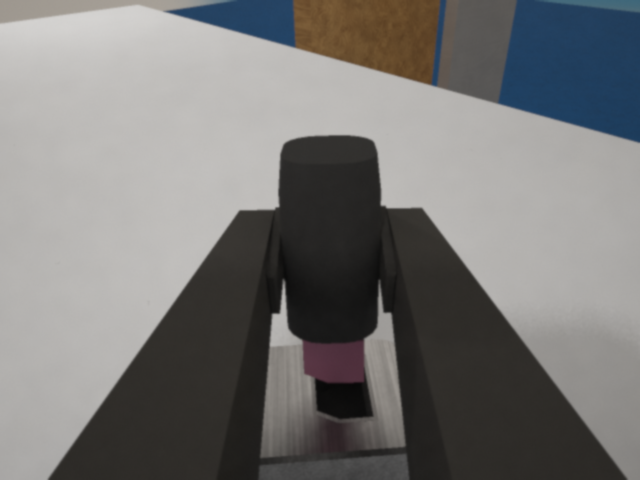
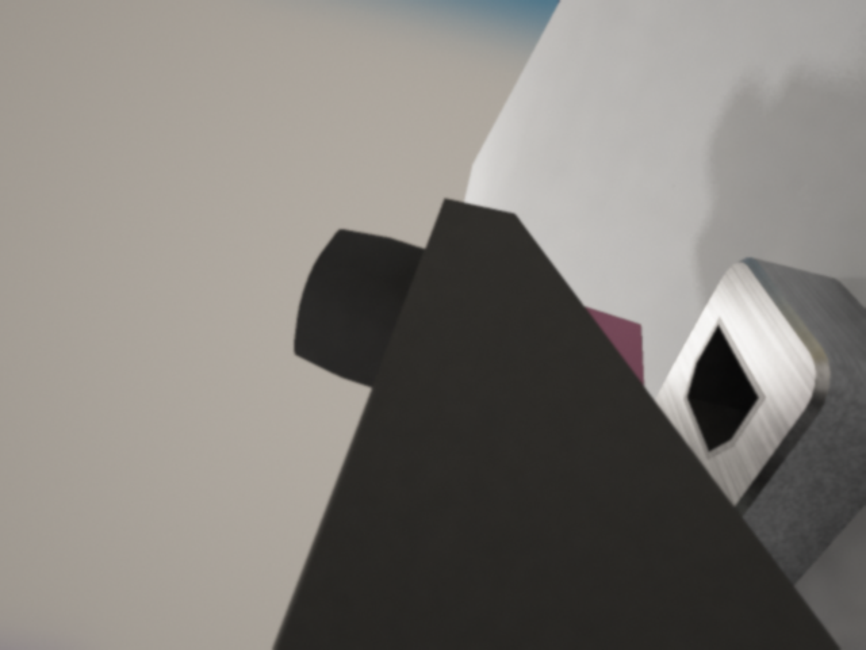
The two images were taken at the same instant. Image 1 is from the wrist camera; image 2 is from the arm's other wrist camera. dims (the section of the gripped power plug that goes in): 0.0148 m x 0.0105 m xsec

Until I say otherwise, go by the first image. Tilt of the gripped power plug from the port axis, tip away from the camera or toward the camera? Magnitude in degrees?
9° toward

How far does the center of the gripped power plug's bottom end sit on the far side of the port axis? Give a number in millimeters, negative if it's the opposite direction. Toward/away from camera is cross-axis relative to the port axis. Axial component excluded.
-2.0

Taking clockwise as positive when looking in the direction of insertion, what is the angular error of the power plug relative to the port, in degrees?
5°

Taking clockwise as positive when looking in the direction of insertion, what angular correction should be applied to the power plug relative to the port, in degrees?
-5°

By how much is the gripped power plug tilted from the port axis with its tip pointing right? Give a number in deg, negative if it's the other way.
0
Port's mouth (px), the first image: [341, 387]
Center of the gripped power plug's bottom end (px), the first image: [333, 355]
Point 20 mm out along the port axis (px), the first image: [341, 314]
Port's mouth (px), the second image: [716, 391]
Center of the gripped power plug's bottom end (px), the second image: [626, 391]
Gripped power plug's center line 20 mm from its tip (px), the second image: [469, 340]
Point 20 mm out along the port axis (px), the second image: [562, 355]
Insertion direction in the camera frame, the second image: [0.97, 0.23, 0.08]
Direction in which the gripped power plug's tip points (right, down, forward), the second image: [0.95, 0.31, -0.05]
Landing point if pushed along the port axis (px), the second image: [714, 412]
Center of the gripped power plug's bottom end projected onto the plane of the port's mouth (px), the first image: [333, 395]

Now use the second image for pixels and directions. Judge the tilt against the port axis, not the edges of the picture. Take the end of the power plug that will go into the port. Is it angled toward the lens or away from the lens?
Toward the lens

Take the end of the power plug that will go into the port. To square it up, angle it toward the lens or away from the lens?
Away from the lens

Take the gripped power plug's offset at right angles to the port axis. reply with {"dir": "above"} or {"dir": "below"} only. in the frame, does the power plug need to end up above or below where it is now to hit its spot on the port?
{"dir": "above"}
